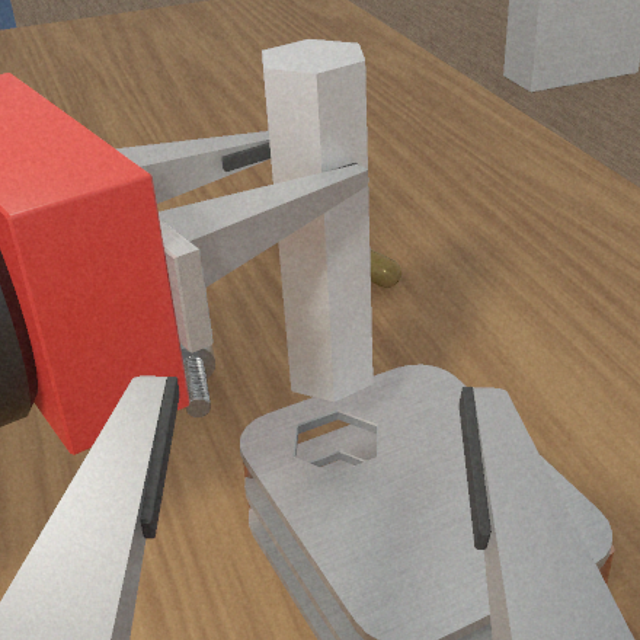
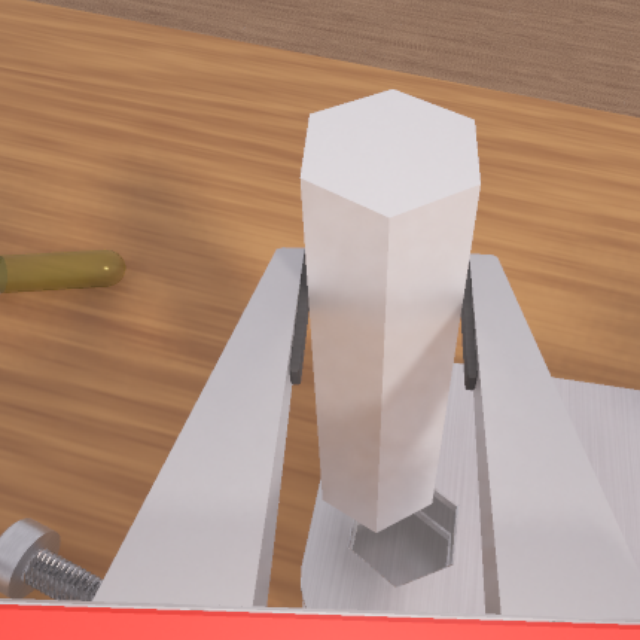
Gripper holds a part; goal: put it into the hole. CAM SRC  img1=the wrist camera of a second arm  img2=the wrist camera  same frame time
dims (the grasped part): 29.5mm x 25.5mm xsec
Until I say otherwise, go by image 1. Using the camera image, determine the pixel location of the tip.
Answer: (330, 373)
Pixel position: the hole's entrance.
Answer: (336, 440)
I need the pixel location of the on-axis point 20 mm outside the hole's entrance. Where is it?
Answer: (334, 391)
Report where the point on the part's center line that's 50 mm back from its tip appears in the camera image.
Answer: (322, 233)
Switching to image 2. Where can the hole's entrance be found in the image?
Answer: (404, 525)
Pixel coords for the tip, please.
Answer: (378, 472)
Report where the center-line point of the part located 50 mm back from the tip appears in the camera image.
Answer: (383, 349)
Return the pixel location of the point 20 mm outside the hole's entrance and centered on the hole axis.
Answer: (409, 489)
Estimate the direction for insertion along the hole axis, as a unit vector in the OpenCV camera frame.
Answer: [-0.05, 0.70, 0.71]
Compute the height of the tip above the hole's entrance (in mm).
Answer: 20.6 mm
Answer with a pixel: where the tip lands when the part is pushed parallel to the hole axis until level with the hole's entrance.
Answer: (374, 509)
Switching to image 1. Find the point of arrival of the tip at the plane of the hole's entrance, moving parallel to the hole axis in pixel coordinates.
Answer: (332, 423)
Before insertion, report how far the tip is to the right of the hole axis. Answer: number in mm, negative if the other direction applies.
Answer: -1.0
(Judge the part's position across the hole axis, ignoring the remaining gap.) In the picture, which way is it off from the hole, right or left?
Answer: left
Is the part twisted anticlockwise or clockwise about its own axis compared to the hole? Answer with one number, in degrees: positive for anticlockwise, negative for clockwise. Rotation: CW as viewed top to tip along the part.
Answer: 7
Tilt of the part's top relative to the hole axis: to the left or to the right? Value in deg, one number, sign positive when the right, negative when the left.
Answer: -1
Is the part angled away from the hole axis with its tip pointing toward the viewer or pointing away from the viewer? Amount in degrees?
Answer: toward, 1°
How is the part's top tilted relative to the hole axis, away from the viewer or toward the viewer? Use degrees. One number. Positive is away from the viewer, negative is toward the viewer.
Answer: 1
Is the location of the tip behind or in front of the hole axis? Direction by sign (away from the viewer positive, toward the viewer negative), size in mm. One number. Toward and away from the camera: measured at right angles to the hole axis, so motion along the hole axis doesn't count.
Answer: 8.4
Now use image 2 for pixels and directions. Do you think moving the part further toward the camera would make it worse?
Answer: No
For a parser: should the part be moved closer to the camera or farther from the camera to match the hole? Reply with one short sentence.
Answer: It should be moved closer to the camera.
